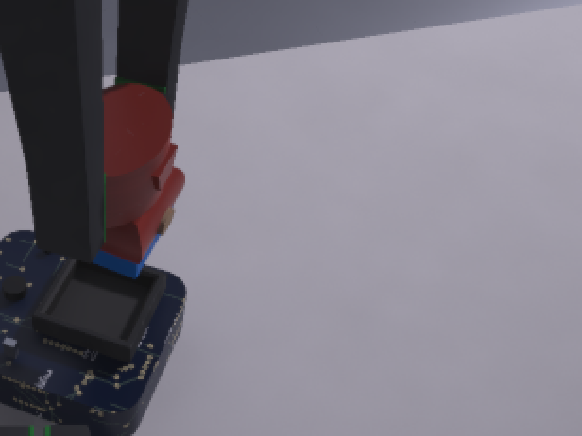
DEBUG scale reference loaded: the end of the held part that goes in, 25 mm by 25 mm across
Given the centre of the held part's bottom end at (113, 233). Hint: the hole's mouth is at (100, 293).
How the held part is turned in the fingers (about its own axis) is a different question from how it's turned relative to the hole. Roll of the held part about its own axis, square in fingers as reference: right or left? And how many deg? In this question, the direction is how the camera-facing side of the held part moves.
Left, 3°

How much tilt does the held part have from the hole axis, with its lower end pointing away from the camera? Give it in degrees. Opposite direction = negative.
+4

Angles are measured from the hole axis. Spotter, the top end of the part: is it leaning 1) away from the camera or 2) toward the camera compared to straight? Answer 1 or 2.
2

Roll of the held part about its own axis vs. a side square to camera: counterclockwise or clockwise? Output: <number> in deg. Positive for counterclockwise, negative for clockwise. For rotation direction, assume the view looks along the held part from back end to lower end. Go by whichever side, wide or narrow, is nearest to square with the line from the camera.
-23
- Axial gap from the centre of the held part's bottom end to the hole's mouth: 27 mm
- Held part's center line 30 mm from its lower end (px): (116, 154)
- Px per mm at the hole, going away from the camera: 2.5
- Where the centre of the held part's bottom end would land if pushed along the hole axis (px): (112, 294)

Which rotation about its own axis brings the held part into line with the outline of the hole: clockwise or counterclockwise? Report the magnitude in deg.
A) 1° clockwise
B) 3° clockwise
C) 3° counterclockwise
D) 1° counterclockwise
C

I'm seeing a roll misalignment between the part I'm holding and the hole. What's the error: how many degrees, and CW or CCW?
3° CW
